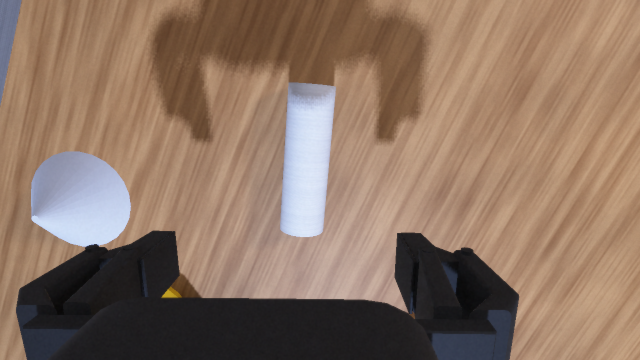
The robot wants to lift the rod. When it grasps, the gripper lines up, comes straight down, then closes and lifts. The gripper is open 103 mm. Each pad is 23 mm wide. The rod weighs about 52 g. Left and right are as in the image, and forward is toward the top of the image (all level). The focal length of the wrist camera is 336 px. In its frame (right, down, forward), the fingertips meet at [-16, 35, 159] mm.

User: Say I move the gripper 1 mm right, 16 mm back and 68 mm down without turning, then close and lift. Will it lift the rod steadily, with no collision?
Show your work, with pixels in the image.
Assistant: Open fingertips: [224, 230] and [375, 231]
Their height above the table: 7 mm
Way in: clear.
The fingers overlap it by 21 mm from their tips.
Width at the pads: 28 mm
Once gripped, the pads press on it head-on.
Weight: about 52 g
Center of mass: [306, 160], 44 mm horizontally from the middle of where it's gripped
The pads can hold that.
Answer: Yes
